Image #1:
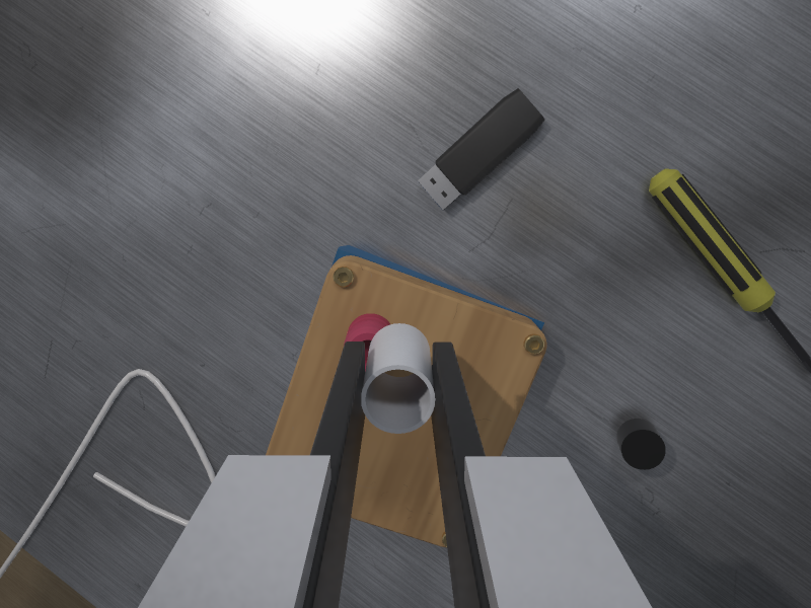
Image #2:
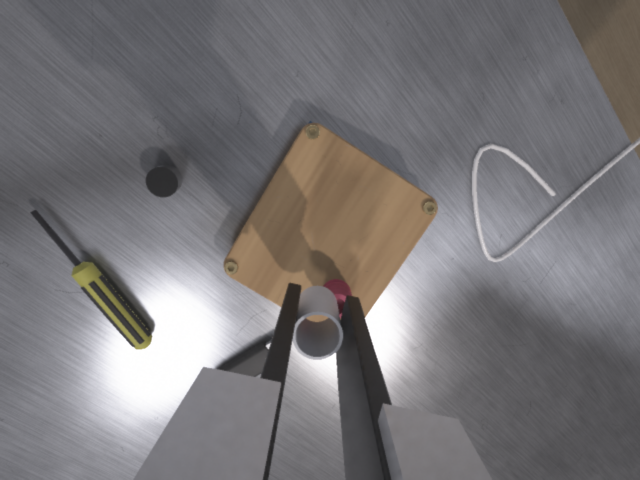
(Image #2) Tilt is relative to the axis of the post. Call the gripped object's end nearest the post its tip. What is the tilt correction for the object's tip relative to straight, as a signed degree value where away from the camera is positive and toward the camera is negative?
-2.1°

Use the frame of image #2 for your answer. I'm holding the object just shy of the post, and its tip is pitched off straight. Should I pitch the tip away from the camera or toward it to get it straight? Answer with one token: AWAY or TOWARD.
TOWARD

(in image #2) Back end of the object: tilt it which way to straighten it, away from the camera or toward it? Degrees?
Away from the camera, 2.1°

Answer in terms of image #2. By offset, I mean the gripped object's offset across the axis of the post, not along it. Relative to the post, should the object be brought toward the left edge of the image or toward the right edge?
It should be brought toward the right edge.

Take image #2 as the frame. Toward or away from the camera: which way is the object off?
Toward the camera
